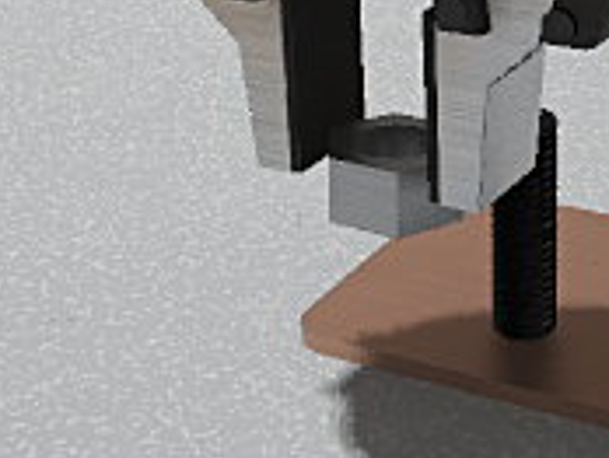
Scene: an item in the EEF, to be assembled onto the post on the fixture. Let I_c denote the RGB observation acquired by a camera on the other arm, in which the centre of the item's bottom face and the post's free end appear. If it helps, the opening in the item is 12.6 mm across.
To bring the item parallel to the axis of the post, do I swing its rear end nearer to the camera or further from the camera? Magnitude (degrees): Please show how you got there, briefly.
Lower end at [395, 205]
10 mm back along its center line: [396, 142]
If it were straight, that would be at [393, 142]
The difference has a component of 0.1 px nearer to the camera
At about 2.74 px/mm, that's 0.1 / 2.74 = 0.0 mm
Its rear end leans asin(0.0 / 10) = 0° that way
Answer: 0°

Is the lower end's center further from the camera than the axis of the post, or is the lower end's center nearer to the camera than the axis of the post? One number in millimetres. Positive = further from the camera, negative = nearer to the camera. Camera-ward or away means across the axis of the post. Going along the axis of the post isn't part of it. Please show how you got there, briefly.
Lower end at [395, 205], post at [523, 117]
Gap along the axis ≈ 1.5 mm
Pushed straight on, it lands at [396, 214]
Its miss has a component of 94.3 px nearer to the camera
Scale that way ≈ 2.57 px/mm
Offset = 94.3 / 2.57 = 36.7 mm
Answer: -36.7

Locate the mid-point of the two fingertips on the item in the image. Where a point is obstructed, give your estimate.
[395, 165]

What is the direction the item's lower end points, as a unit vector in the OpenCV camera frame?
[-0.03, 0.95, 0.30]

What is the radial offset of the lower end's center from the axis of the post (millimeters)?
42.0 mm
